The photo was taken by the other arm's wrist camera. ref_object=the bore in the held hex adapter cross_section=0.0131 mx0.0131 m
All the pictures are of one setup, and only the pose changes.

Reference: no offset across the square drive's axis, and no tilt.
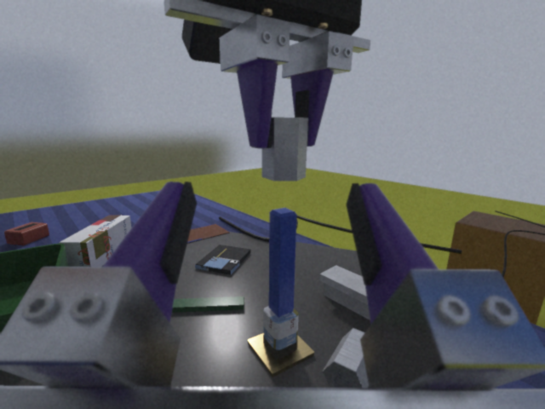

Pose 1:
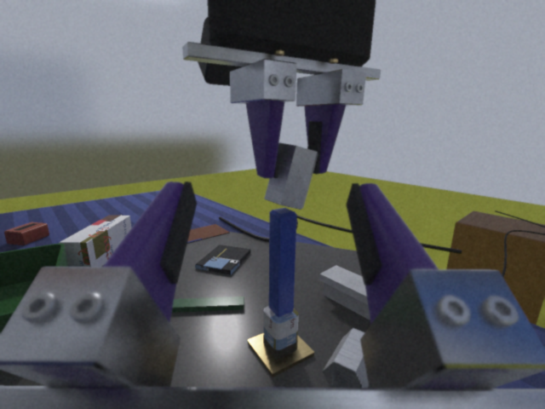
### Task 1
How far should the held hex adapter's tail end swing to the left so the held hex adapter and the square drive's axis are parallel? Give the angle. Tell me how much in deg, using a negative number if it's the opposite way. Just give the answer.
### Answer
+14

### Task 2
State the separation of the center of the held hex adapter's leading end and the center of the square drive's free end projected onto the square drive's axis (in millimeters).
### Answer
5 mm

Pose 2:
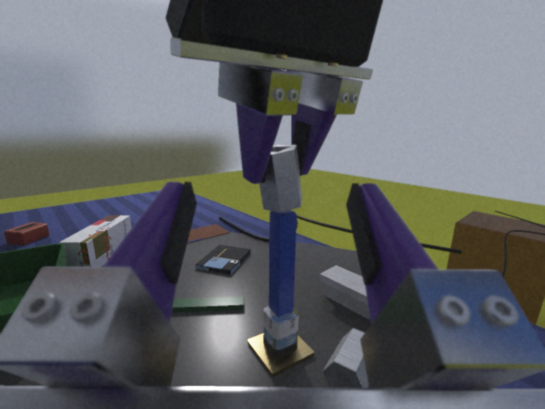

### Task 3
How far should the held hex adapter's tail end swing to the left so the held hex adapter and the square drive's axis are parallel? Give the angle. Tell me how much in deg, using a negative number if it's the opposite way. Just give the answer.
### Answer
-9

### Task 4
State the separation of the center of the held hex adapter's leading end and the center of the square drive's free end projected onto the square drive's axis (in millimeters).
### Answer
4 mm

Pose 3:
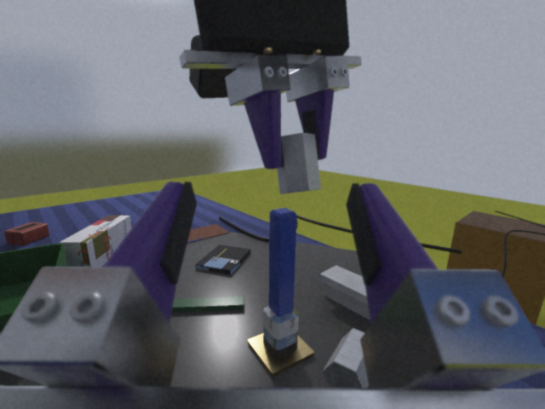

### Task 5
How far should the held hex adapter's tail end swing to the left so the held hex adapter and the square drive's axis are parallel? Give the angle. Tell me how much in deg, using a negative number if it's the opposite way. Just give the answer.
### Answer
-9

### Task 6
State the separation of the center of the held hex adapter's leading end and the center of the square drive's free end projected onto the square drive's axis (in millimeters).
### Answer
10 mm

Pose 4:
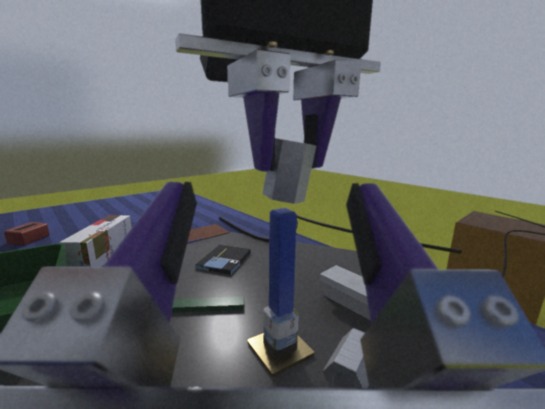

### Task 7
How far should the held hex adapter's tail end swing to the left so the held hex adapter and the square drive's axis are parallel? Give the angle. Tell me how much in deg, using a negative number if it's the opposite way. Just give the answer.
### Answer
+10

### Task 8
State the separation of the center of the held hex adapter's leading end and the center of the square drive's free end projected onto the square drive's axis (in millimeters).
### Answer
8 mm

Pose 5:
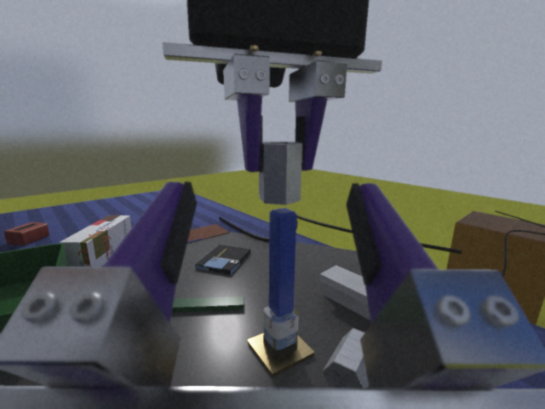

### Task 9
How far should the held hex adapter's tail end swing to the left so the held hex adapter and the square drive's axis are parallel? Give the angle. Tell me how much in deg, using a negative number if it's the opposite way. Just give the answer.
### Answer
0

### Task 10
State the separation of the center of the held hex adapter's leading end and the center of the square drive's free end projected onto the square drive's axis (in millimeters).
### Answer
7 mm
